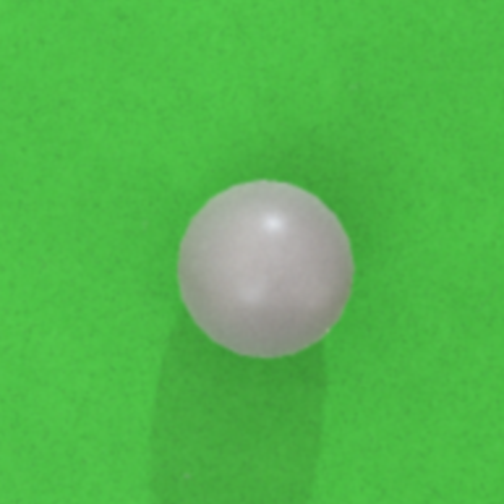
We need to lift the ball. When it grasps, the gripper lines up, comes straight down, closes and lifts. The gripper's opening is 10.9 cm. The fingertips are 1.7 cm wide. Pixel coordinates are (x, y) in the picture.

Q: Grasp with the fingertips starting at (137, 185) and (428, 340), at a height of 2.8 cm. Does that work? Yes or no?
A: Yes
